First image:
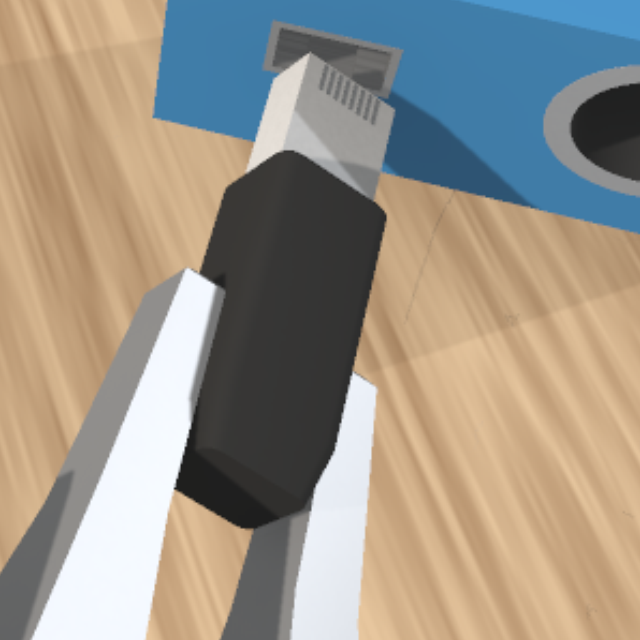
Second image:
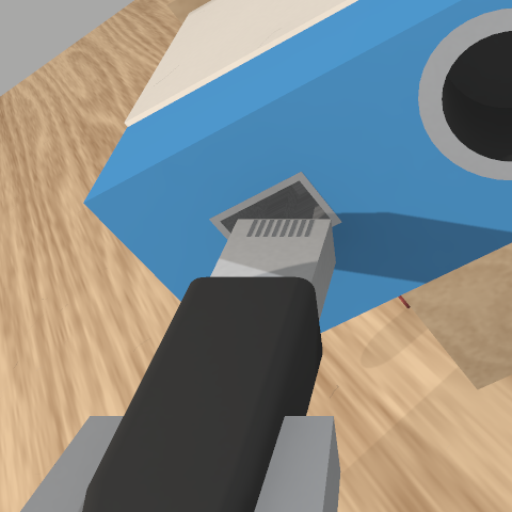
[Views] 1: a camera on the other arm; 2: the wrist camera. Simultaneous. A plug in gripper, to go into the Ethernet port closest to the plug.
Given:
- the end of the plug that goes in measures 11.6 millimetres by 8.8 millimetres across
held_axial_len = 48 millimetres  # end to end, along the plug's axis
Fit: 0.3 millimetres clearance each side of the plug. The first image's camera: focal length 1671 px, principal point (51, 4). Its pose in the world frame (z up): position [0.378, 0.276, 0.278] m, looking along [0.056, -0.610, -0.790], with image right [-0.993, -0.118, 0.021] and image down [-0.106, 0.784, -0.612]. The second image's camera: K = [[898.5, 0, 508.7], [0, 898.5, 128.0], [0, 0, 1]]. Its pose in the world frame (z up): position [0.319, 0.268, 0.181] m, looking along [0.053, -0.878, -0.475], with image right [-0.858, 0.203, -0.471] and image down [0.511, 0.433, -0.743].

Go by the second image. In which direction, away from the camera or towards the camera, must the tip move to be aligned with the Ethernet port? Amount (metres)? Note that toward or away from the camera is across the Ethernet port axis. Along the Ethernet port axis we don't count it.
Towards, 0.0004 m

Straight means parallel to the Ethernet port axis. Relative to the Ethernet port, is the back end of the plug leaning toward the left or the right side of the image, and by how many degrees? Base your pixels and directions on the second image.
Toward the left side, 5 degrees

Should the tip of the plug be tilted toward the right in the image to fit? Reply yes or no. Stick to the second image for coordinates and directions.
no

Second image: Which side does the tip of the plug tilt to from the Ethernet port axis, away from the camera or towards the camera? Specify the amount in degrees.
Away, 1 deg

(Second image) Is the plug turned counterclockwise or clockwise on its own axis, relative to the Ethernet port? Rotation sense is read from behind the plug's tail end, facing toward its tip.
Clockwise

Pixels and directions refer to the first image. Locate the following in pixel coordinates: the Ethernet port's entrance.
(331, 59)

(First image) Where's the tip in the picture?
(334, 92)

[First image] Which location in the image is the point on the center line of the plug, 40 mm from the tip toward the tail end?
(249, 409)

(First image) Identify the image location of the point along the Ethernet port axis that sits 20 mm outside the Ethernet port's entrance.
(298, 212)

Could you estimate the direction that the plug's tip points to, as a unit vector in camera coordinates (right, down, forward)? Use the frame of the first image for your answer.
[0.31, -0.70, 0.64]

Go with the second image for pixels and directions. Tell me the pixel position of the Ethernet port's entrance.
(276, 220)

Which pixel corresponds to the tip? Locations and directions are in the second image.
(287, 239)

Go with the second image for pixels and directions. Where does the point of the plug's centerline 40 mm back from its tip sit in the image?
(187, 506)

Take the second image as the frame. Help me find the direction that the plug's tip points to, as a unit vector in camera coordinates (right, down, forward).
[0.00, -0.47, 0.88]

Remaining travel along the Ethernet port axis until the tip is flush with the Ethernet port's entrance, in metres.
0.0030 m

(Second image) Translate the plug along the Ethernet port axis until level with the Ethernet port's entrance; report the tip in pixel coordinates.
(291, 225)

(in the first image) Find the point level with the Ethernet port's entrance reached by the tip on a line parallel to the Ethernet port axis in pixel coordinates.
(338, 71)
